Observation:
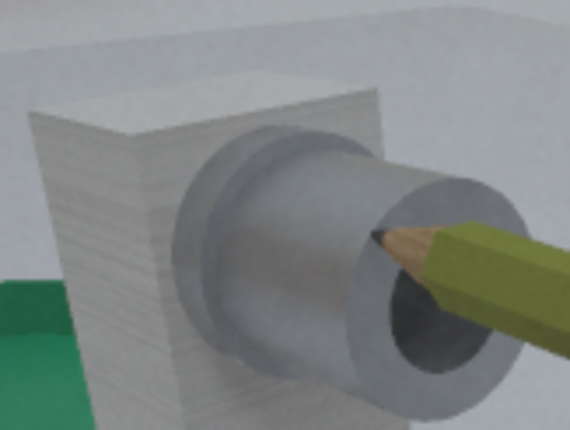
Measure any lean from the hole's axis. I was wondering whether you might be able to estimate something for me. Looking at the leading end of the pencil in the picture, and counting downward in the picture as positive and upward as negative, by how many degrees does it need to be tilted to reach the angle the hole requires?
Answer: +2°
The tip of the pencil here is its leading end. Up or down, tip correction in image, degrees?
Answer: Down 2°
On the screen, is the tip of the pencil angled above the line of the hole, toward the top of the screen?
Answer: Yes
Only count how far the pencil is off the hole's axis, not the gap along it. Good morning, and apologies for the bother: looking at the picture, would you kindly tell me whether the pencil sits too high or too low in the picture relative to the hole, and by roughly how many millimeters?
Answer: Too high, by 5 mm
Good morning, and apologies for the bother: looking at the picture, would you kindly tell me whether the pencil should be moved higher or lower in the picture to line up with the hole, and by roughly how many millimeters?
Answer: Lower, by 5 mm
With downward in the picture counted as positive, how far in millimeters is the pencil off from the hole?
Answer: -5 mm
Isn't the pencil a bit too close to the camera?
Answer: Yes
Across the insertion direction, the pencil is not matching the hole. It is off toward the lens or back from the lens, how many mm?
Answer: Toward the lens, 12 mm.
